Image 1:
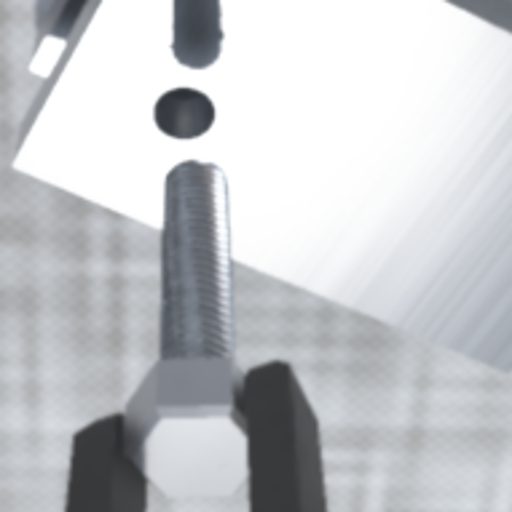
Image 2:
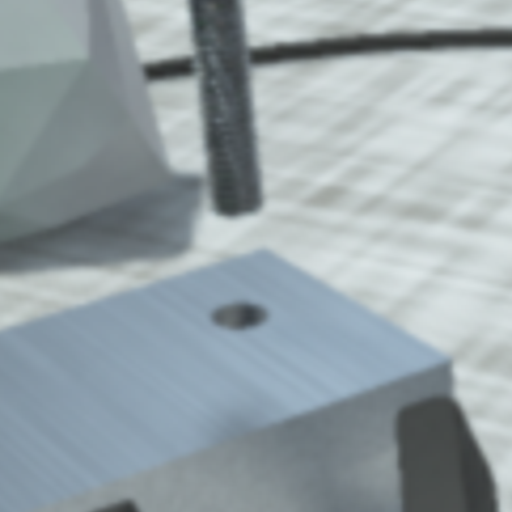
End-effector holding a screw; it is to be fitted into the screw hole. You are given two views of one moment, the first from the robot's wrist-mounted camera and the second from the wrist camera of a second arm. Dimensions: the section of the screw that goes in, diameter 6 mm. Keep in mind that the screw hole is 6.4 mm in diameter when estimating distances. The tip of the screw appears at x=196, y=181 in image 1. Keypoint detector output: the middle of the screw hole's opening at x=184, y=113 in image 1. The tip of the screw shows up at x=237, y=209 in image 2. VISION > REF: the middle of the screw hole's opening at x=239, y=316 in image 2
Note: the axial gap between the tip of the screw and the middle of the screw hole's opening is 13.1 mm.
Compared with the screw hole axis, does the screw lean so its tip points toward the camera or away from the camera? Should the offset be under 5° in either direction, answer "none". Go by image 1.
none
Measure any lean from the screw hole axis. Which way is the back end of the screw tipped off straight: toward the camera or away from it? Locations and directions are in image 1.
The back end is tipped away from the camera.
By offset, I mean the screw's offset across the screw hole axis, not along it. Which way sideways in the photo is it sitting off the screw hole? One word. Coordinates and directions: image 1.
right
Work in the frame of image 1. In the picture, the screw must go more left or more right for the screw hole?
More left
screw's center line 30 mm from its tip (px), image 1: x=197, y=434
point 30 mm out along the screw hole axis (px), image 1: x=181, y=311
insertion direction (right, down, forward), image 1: [0.01, -0.54, 0.84]
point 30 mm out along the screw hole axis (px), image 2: x=227, y=50
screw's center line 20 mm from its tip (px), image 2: x=217, y=25
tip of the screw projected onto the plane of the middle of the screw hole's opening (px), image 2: x=242, y=322
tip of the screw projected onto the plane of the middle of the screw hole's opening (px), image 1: x=196, y=104
